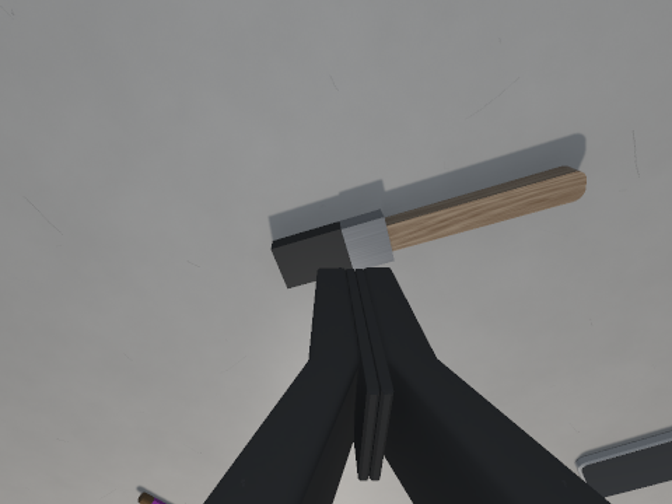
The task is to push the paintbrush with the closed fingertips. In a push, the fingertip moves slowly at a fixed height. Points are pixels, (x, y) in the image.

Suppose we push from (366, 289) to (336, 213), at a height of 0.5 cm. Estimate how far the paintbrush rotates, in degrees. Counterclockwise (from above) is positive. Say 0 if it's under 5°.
-29
